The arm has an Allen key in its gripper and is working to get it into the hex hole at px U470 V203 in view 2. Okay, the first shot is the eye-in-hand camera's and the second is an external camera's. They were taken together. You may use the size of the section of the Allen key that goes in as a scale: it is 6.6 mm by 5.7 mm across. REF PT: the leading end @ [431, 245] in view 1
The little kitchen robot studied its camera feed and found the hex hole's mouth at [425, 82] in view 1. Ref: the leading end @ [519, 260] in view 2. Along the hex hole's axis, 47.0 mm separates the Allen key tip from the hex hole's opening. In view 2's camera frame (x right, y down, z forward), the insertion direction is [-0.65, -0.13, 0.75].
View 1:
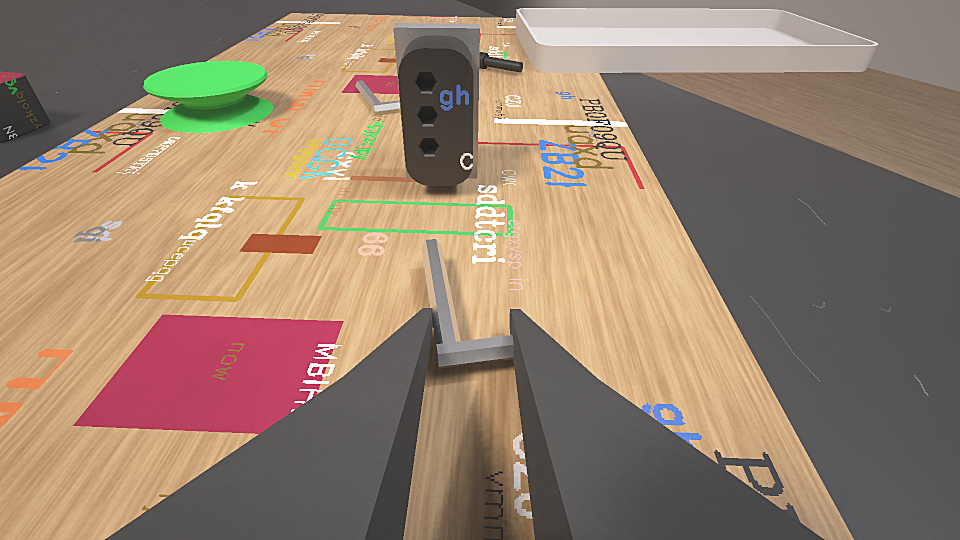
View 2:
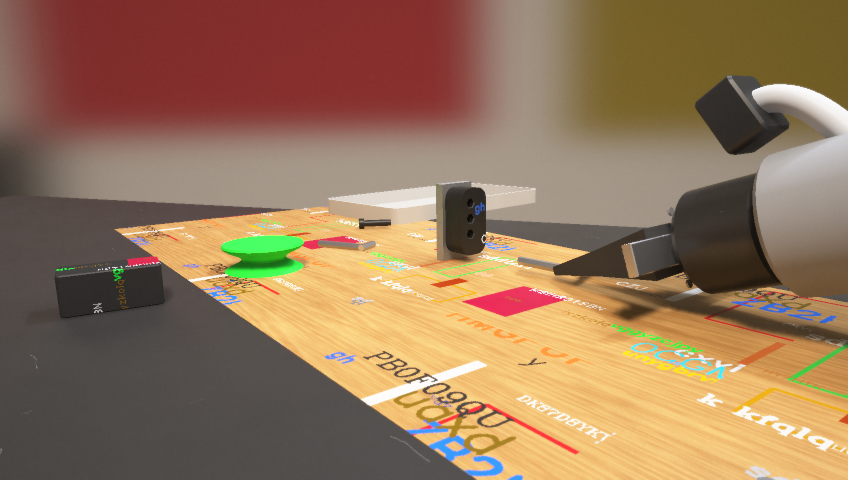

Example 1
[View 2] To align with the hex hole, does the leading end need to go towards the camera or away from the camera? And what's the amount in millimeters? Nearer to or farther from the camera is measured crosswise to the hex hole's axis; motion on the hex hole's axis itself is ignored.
Towards, 11.5 mm
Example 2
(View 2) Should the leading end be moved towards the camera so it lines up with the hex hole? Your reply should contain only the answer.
Yes
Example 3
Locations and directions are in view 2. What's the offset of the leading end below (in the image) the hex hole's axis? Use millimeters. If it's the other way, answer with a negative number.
36.2
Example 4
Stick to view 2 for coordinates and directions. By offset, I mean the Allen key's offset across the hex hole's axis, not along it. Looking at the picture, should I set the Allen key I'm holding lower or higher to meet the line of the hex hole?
higher
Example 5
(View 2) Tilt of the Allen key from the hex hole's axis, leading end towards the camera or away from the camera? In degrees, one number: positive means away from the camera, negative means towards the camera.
-9
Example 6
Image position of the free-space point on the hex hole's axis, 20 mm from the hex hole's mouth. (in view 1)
[422, 101]
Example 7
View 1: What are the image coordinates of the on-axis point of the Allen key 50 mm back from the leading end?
[452, 364]
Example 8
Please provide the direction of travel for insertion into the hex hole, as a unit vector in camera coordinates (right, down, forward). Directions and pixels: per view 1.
[-0.02, -0.62, 0.79]
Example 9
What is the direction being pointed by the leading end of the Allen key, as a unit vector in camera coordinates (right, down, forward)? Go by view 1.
[-0.18, -0.64, 0.75]
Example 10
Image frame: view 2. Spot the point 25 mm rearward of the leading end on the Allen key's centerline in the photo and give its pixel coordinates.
[549, 266]
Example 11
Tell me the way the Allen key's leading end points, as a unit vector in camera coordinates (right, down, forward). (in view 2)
[-0.76, -0.15, 0.64]
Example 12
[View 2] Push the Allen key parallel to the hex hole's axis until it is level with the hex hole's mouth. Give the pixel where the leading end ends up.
[473, 250]
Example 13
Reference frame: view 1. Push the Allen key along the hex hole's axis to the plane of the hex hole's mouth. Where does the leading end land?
[436, 179]
